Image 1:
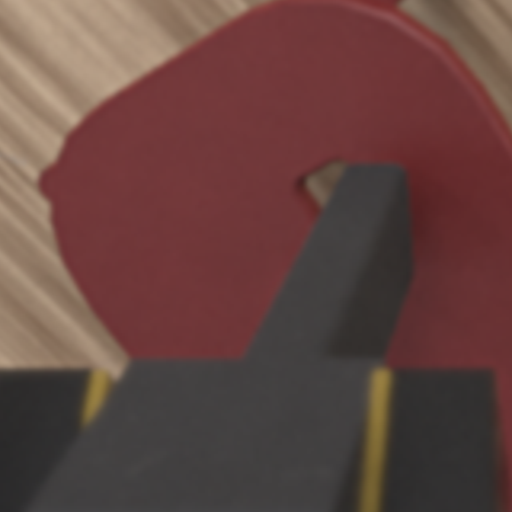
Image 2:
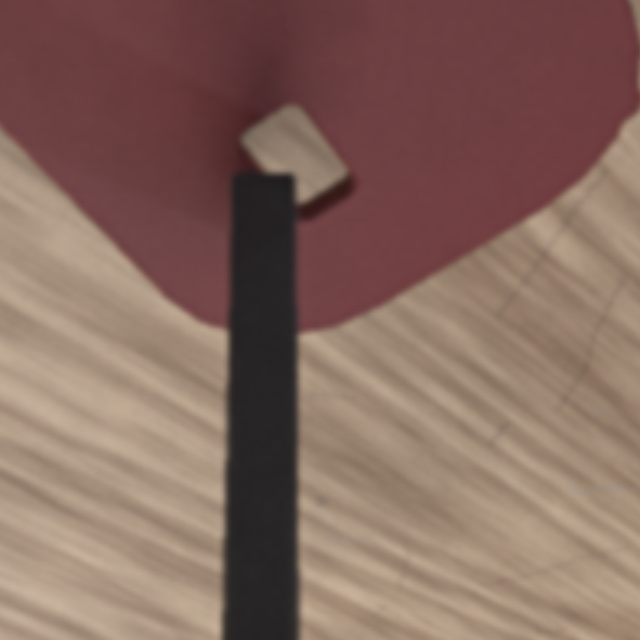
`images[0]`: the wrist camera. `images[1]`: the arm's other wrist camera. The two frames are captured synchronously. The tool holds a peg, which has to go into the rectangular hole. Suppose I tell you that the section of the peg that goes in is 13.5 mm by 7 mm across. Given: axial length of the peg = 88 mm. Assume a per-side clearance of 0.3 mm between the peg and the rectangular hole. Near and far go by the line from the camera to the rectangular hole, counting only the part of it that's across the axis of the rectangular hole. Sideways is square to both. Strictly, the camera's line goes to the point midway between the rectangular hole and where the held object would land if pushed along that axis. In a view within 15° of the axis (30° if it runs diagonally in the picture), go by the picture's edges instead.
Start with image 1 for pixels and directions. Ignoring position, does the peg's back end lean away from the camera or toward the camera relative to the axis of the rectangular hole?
toward

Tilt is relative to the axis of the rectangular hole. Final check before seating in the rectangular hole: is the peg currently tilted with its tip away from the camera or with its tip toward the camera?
It is tilted with its tip 13.4° away from the camera.

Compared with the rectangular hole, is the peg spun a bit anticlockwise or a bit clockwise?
clockwise

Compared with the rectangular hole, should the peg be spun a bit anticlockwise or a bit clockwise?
anticlockwise

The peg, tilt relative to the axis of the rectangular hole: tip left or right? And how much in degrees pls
left, 5.0 degrees

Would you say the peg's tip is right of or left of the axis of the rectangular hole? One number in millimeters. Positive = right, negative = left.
1.9

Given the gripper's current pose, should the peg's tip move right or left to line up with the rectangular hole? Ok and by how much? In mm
left, 1.9 mm

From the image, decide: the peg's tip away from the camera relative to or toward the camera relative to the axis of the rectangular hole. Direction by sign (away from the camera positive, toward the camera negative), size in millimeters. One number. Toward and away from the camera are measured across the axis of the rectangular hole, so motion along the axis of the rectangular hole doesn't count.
-5.0

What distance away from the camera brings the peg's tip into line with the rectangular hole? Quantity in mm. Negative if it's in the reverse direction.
5.0

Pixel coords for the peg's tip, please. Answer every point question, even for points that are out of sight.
(380, 221)

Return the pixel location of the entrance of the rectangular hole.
(353, 225)

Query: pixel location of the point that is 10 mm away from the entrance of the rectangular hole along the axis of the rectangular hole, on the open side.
(321, 264)

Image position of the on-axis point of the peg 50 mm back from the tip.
(299, 408)

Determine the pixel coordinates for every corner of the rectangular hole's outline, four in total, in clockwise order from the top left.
(291, 187), (342, 158), (415, 264), (364, 289)

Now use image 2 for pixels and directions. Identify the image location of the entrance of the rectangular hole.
(298, 165)

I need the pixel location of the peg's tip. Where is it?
(263, 210)

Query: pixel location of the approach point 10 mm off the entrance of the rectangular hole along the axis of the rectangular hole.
(320, 223)

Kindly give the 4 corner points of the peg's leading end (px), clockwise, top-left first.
(239, 171), (288, 171), (286, 247), (240, 247)

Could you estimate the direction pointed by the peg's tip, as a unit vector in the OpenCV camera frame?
[0.01, -0.85, 0.52]

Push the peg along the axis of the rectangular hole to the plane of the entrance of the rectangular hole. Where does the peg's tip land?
(257, 189)

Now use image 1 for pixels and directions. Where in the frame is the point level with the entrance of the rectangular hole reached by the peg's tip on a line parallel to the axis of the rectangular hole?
(391, 208)
